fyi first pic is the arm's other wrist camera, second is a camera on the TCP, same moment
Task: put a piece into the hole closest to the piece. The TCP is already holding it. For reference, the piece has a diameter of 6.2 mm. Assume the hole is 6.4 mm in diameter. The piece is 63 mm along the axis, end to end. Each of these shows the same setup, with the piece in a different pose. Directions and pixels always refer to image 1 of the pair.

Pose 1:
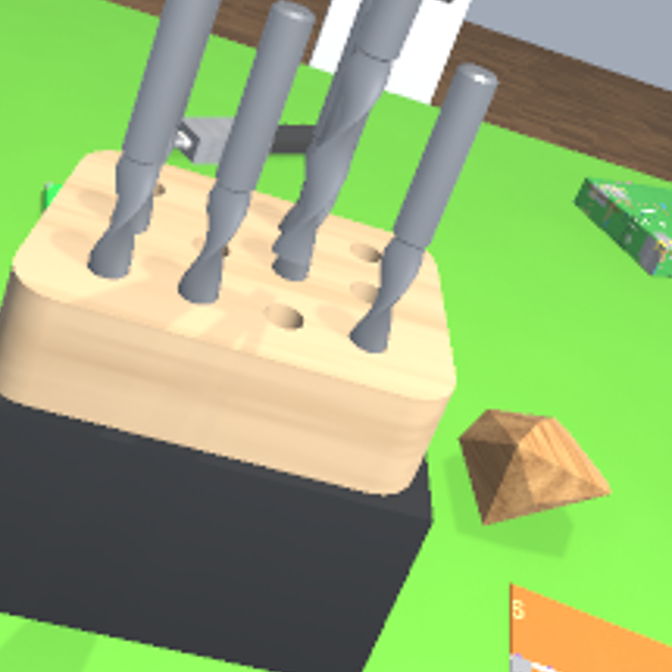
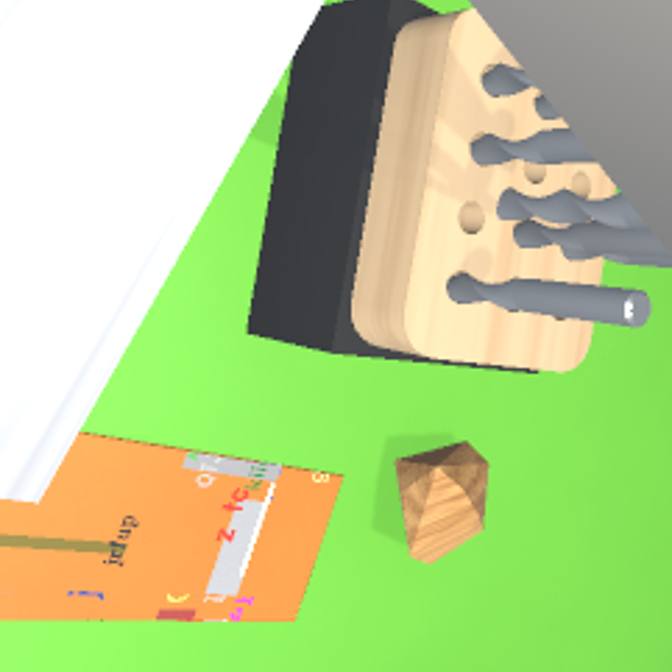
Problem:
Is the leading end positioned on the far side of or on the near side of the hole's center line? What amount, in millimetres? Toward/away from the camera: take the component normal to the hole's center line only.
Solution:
2.1 mm to the near side
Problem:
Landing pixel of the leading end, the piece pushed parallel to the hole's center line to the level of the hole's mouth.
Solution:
(266, 318)

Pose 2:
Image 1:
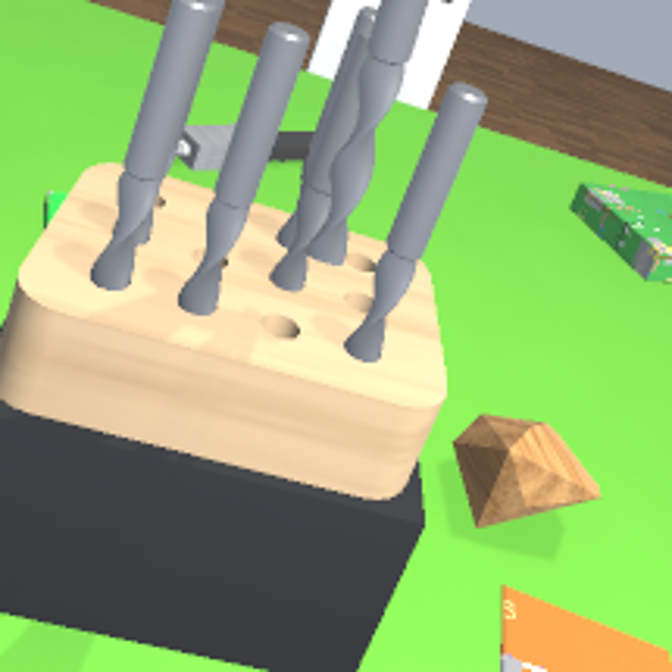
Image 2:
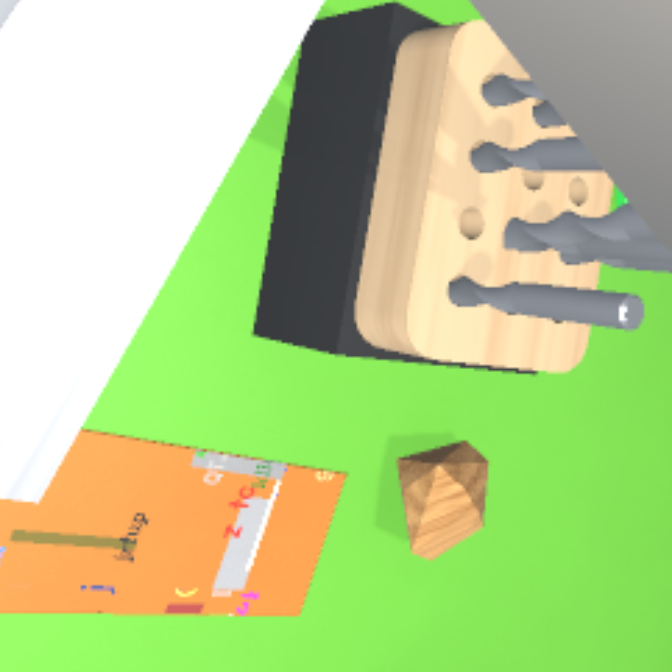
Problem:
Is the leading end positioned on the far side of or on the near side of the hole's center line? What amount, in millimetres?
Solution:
2.3 mm to the near side
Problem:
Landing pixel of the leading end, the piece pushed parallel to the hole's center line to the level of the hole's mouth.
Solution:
(292, 340)

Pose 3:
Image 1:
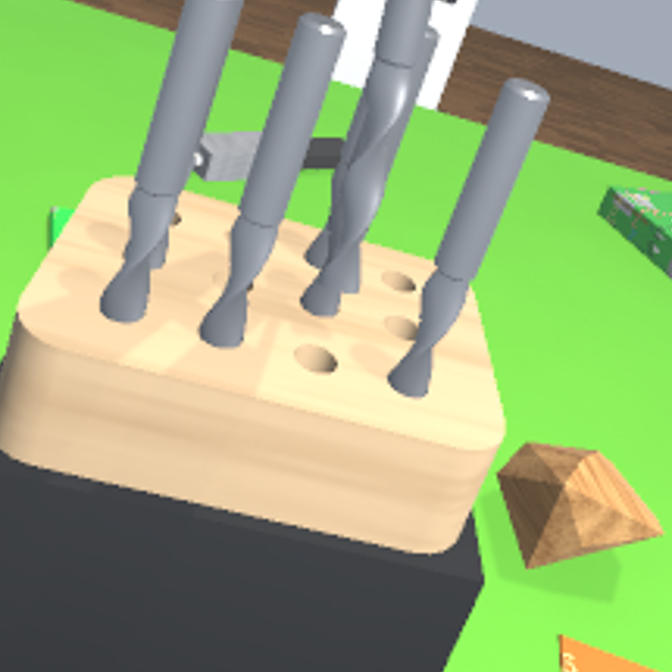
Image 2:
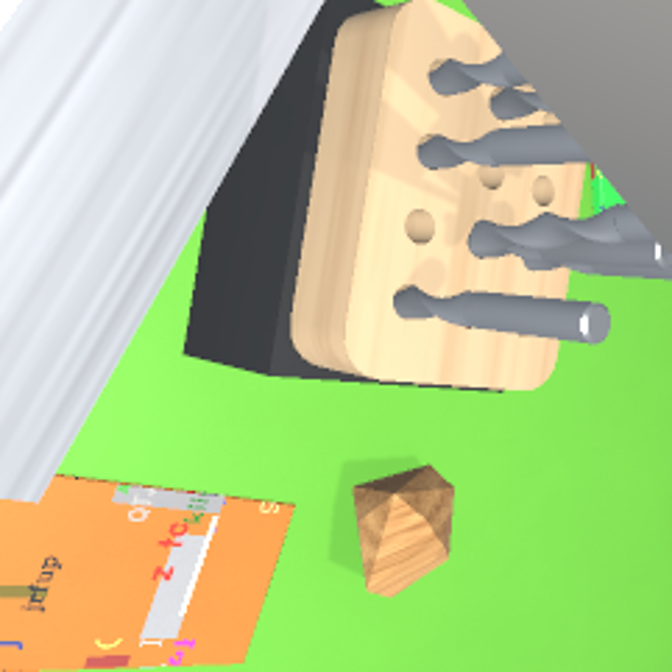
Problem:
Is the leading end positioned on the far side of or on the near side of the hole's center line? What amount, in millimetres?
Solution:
5.9 mm to the far side
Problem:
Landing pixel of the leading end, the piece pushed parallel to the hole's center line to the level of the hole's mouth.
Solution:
(320, 335)

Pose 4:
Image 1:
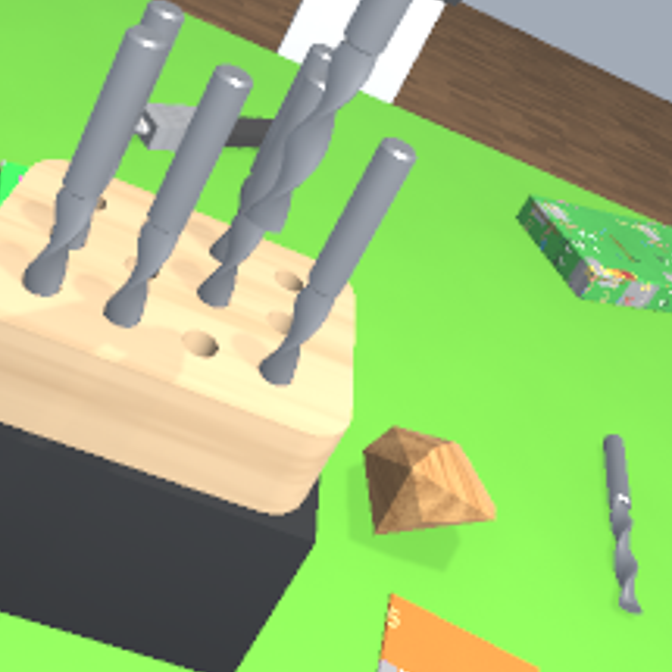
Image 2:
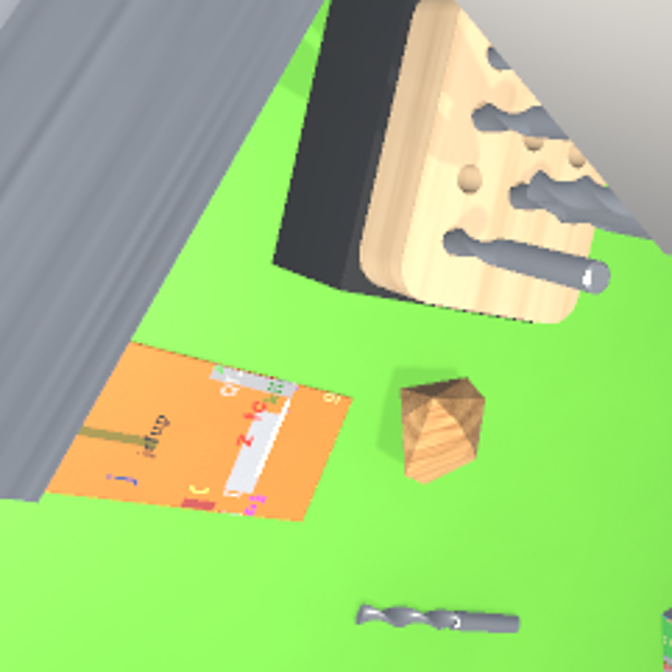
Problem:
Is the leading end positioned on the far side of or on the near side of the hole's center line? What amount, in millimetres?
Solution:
4.1 mm to the near side
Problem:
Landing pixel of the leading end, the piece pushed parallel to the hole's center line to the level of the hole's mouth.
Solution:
(193, 358)

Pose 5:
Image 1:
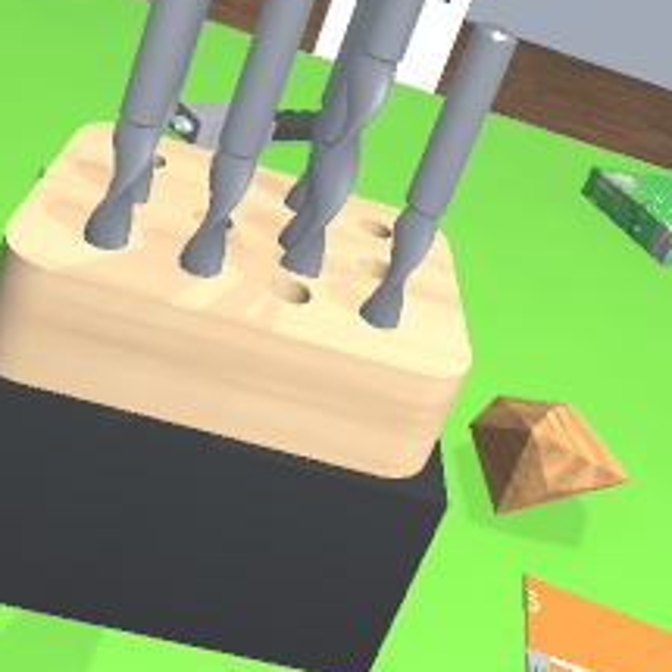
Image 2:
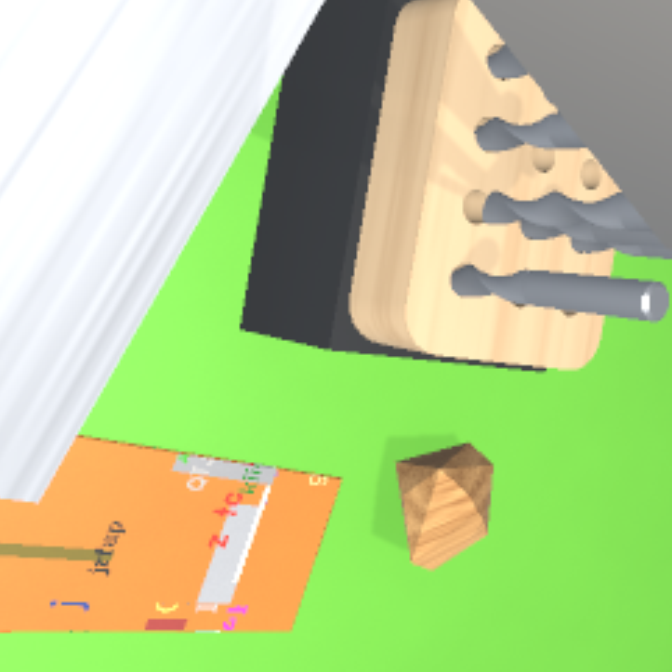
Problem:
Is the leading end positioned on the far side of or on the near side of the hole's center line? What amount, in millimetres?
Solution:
0.0 mm
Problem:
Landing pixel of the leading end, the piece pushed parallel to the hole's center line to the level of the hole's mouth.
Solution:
(290, 290)

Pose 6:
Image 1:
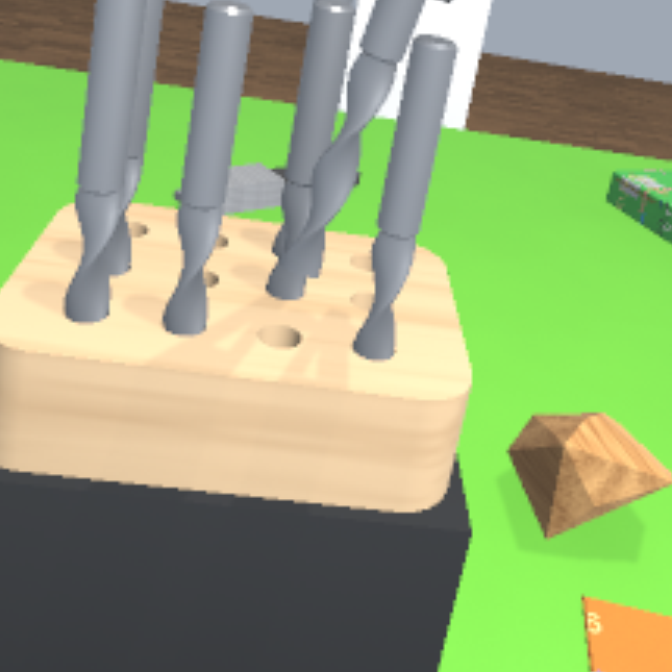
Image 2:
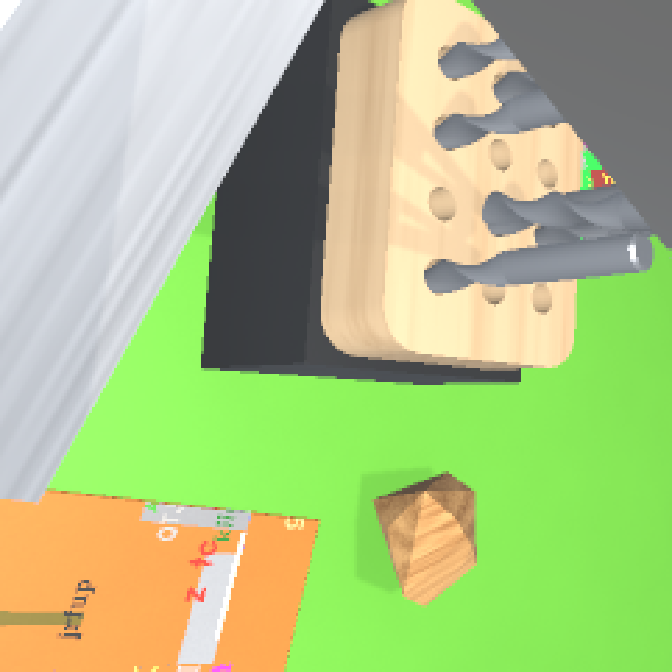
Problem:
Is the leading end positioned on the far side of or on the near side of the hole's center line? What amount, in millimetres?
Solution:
3.0 mm to the far side
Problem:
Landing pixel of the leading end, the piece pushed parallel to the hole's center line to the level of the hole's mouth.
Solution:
(288, 326)
